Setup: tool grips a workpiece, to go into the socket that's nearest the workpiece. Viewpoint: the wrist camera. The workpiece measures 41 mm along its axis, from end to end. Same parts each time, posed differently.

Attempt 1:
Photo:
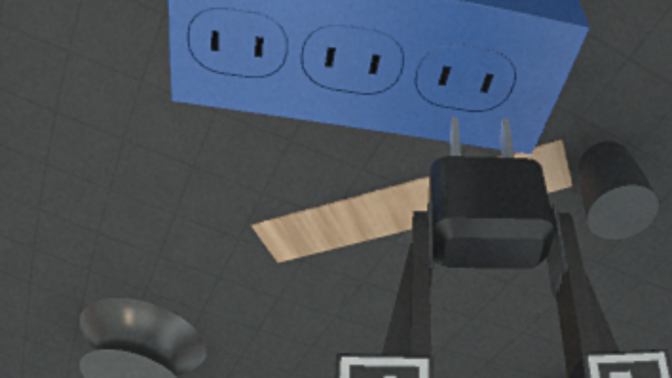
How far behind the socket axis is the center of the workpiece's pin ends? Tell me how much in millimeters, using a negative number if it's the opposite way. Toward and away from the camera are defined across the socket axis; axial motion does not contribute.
-5.9
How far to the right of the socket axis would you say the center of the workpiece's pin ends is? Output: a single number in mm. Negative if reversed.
2.0
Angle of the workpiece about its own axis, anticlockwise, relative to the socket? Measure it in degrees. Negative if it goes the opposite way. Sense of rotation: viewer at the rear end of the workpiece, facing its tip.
10
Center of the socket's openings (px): [465, 79]

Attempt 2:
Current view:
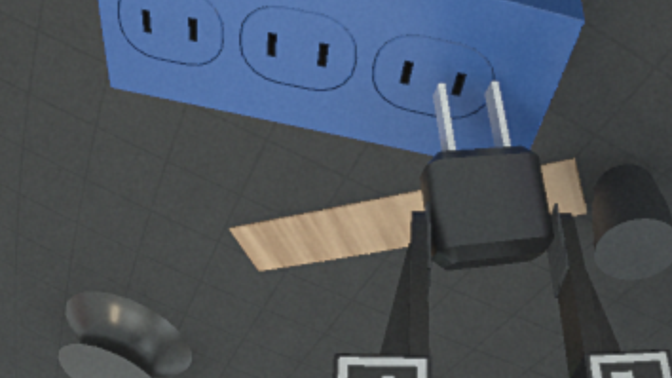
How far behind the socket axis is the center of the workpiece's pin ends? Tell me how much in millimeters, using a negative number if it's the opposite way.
-1.1
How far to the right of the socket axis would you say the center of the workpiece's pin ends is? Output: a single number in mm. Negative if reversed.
7.8
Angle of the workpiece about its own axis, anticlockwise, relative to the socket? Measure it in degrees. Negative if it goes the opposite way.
2
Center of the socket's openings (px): [432, 78]

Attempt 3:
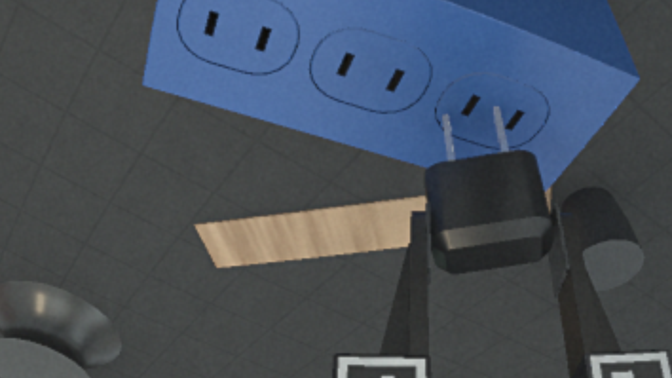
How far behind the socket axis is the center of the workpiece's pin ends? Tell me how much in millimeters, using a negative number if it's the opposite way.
-1.5
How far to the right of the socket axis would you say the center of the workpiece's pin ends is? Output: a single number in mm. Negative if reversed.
-5.4
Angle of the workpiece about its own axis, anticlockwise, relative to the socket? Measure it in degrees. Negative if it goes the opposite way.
33
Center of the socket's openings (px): [492, 113]

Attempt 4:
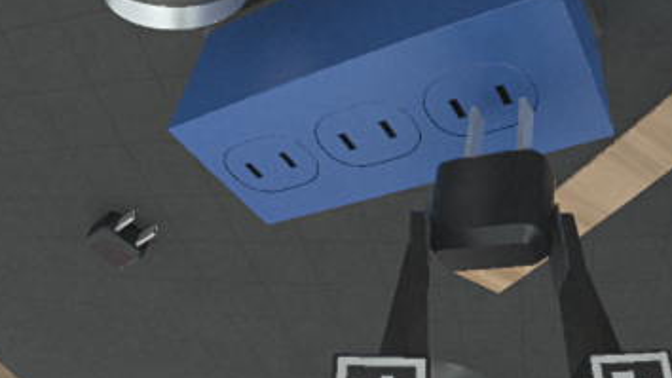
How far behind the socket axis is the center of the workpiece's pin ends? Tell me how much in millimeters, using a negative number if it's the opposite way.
-2.3
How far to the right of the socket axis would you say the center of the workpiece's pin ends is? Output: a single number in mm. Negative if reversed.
5.4
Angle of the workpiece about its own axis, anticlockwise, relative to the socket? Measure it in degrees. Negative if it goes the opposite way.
-1
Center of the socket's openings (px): [480, 101]

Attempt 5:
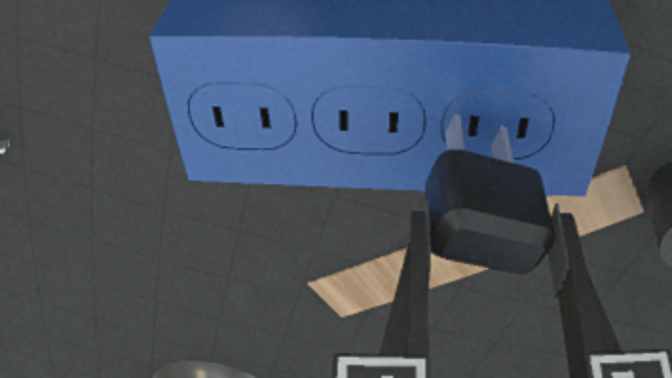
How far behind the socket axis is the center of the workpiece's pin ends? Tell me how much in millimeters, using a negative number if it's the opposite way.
-1.1
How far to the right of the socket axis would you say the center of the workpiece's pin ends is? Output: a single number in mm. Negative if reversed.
-5.7
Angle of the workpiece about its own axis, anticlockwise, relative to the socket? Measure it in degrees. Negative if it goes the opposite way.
-17
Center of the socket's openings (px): [498, 127]

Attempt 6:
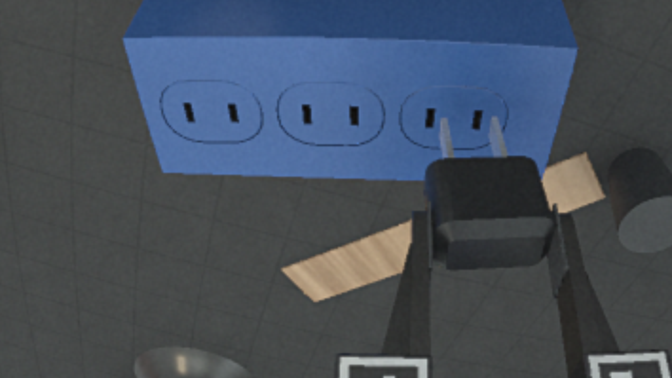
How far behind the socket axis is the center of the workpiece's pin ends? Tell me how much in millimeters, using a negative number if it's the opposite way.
-6.0
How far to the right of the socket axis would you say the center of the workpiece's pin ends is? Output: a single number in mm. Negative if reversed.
3.5
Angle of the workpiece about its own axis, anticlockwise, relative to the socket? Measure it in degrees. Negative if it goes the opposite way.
1
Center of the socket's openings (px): [453, 119]

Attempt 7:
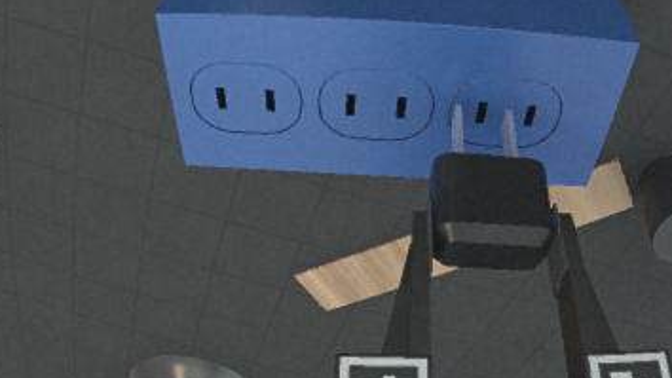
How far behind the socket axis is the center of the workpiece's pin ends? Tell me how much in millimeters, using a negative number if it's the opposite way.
-3.6
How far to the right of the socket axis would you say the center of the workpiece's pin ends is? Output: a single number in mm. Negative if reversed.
-6.1
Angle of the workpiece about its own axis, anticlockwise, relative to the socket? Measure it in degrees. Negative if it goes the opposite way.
-1
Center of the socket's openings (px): [505, 114]
